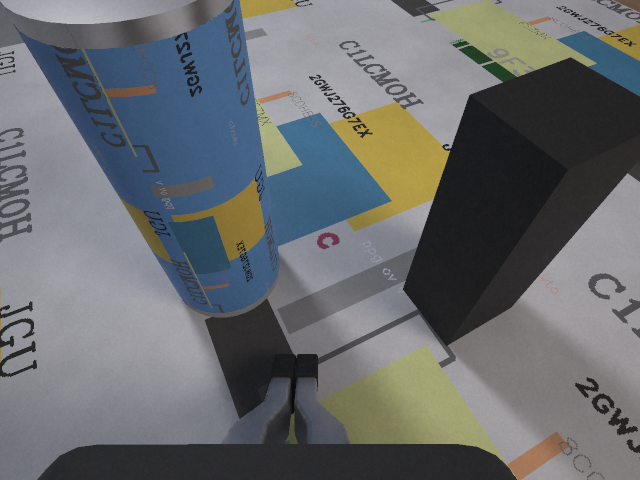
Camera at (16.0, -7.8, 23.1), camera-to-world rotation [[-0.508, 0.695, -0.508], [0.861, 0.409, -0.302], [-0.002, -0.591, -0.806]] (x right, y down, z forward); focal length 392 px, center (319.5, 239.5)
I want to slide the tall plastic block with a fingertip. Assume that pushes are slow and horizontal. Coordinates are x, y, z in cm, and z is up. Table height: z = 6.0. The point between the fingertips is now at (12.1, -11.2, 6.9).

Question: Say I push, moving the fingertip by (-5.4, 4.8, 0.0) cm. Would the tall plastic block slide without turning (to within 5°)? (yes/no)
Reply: no
